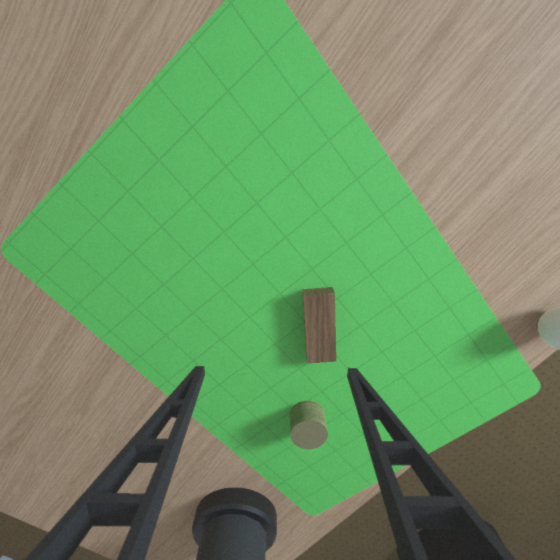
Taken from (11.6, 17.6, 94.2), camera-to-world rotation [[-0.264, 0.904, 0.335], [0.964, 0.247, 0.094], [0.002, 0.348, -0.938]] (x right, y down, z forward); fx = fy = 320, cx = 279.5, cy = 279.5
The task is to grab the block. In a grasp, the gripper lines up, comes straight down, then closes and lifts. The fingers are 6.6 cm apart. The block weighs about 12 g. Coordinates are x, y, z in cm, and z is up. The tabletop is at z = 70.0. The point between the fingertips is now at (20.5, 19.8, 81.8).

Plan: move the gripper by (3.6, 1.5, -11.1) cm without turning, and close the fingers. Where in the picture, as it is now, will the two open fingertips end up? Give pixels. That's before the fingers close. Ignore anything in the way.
(243, 327) and (322, 328)

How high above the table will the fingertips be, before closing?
0.7 cm

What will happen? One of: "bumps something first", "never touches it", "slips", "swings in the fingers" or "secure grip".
bumps something first

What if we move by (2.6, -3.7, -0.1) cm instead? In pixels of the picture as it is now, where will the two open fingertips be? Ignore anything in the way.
(120, 395) and (257, 396)

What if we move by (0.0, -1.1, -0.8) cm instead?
(185, 354) and (322, 356)

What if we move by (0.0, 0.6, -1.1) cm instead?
(222, 360) and (355, 361)

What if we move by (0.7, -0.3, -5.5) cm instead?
(217, 325) and (321, 326)
